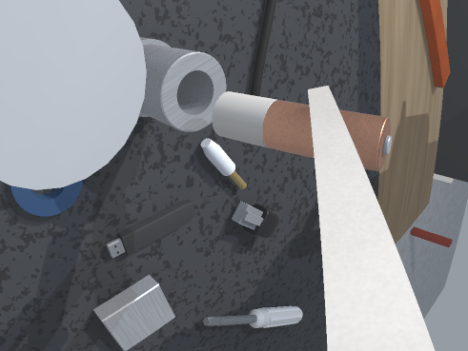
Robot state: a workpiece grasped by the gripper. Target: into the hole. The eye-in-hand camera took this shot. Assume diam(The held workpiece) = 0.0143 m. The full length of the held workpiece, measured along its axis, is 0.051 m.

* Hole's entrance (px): (196, 92)
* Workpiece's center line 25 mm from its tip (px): (297, 128)
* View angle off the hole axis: 38°
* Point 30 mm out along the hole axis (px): (261, 112)
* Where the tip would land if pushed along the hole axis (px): (202, 106)
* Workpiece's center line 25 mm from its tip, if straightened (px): (285, 133)

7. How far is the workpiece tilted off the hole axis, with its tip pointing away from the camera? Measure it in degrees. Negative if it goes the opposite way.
-13

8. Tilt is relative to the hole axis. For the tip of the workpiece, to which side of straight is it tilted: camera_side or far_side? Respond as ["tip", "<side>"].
["tip", "camera_side"]

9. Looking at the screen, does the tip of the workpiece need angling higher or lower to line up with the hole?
Higher

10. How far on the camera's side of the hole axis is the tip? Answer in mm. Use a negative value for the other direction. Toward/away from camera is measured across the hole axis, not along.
-4.2

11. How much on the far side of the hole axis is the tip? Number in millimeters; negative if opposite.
4.2

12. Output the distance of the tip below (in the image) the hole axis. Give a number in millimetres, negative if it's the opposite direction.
3.5

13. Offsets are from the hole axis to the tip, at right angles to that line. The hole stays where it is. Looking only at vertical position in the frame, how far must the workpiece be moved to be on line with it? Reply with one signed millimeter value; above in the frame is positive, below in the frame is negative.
+3.5 mm
